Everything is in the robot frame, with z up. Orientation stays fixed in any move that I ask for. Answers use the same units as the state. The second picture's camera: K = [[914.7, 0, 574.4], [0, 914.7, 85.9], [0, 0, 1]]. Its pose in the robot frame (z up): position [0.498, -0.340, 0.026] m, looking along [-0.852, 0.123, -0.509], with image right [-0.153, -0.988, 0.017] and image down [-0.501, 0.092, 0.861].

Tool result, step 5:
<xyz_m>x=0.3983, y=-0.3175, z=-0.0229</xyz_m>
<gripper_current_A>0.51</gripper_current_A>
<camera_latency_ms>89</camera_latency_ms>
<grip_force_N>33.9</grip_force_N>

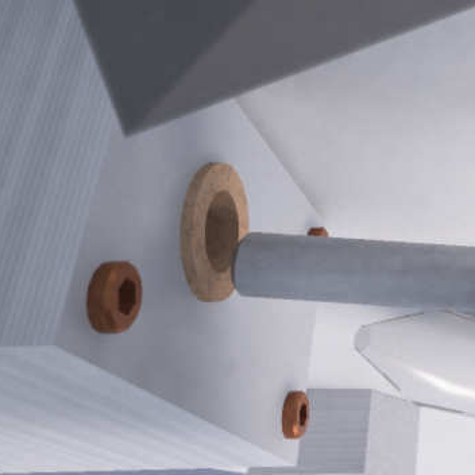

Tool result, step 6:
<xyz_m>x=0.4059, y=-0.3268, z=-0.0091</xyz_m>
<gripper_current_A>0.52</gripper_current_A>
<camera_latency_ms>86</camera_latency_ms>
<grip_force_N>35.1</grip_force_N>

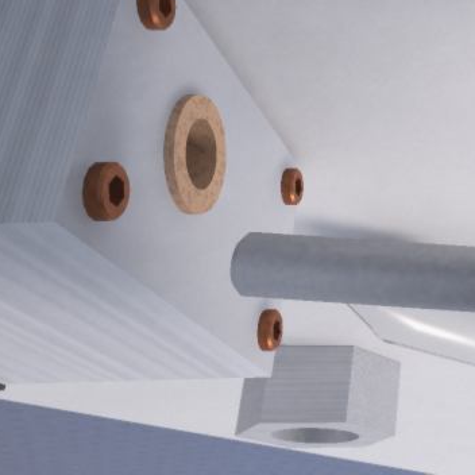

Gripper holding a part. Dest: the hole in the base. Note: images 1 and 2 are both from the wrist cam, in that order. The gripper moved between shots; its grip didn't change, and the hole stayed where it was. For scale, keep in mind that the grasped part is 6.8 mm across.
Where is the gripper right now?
x=0.4059, y=-0.3268, z=-0.0091
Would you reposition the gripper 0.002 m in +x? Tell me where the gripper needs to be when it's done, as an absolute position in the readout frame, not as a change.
x=0.4079, y=-0.3268, z=-0.0091
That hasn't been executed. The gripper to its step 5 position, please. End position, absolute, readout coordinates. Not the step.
x=0.3983, y=-0.3175, z=-0.0229
